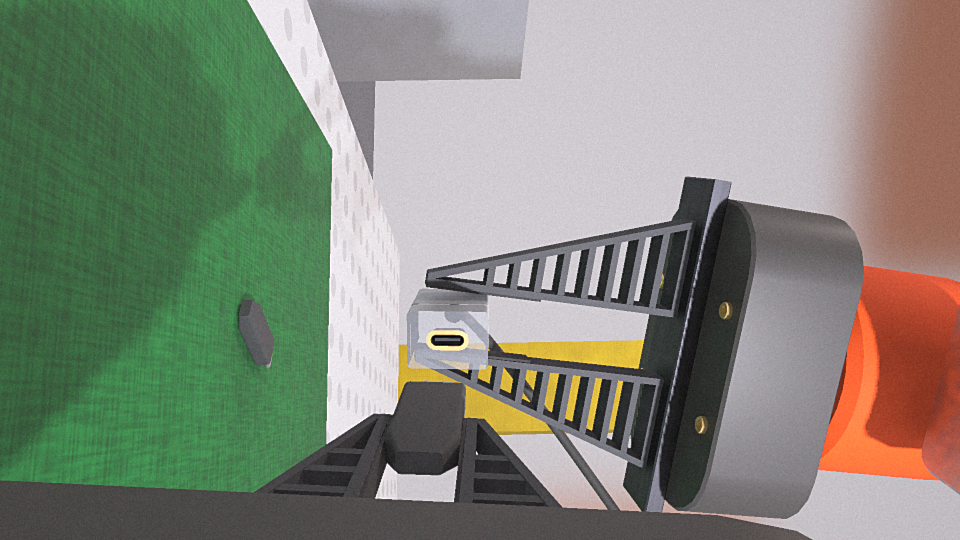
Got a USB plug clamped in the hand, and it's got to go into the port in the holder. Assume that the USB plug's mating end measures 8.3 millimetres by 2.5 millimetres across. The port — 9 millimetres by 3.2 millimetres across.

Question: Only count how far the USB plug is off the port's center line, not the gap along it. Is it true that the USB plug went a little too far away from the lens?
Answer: Yes
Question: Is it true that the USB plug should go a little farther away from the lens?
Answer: No
